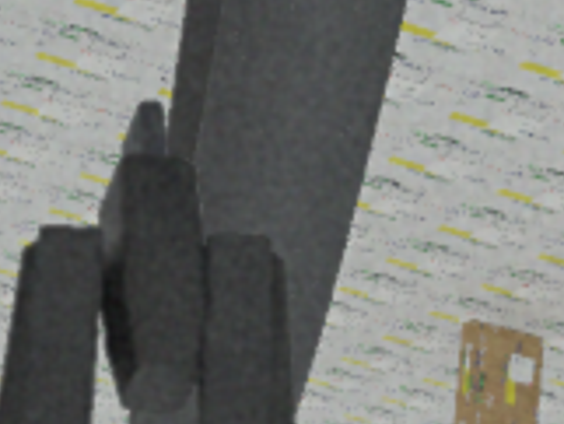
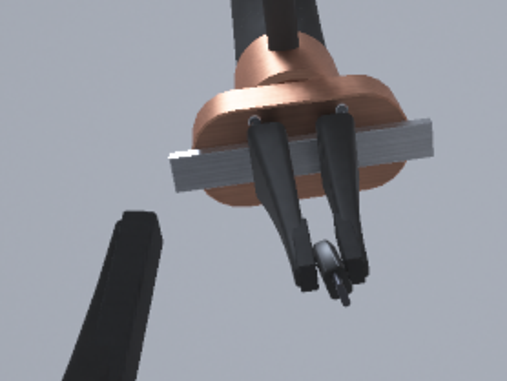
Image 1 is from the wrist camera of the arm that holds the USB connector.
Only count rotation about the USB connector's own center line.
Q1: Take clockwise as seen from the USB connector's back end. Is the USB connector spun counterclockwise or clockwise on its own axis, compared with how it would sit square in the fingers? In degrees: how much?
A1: Clockwise, 13°

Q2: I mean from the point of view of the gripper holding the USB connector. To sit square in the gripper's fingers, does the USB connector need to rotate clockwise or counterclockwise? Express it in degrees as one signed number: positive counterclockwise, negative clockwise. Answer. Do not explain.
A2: 13

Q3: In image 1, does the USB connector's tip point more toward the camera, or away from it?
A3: Away
